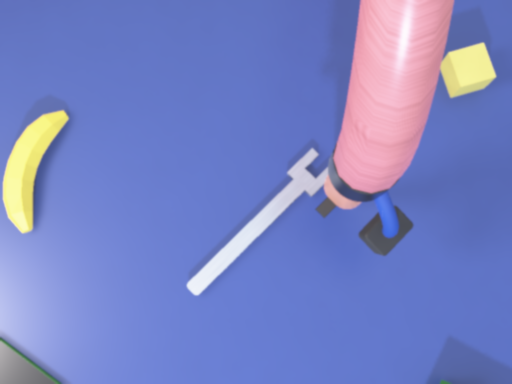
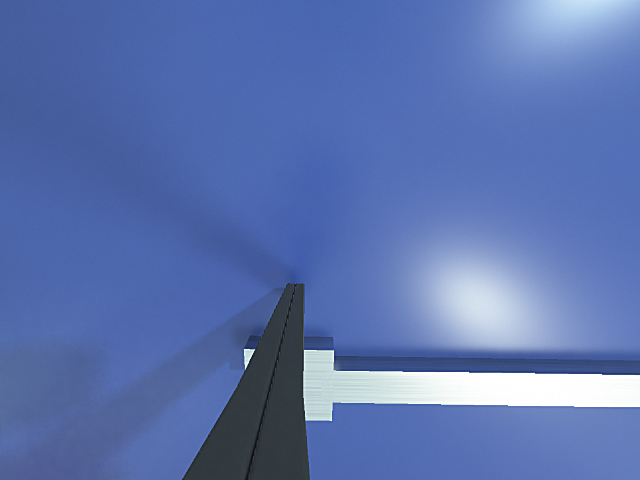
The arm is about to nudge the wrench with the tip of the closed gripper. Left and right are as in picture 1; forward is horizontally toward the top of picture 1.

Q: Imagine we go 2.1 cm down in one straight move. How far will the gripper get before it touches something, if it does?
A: About 0.6 cm
